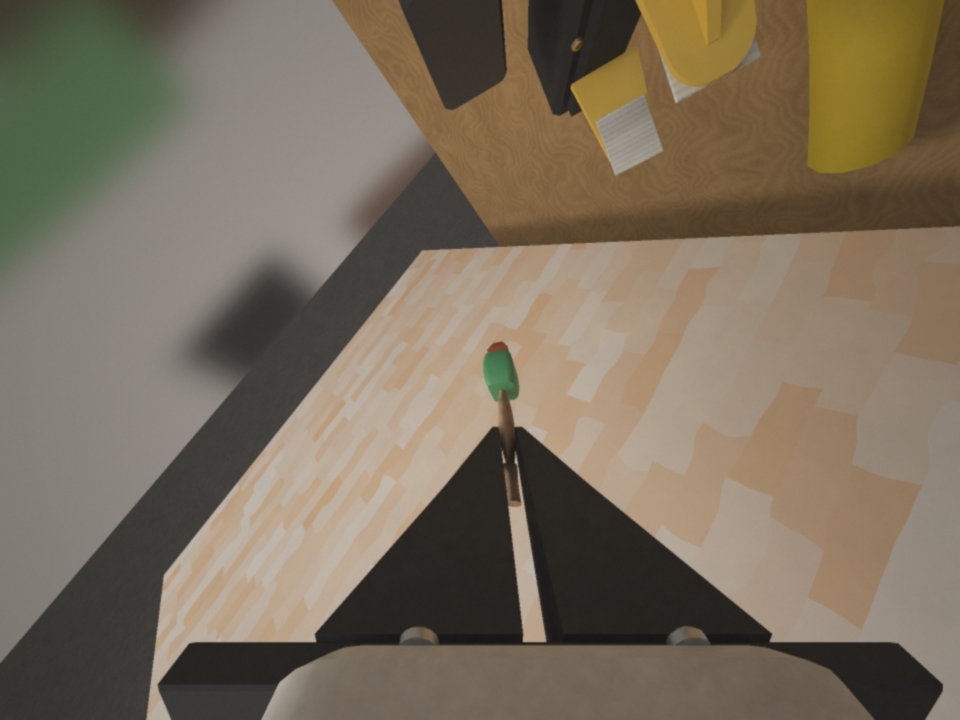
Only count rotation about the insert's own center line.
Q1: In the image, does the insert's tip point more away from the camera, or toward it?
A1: away

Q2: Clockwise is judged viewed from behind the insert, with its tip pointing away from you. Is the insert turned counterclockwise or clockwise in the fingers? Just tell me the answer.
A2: counterclockwise
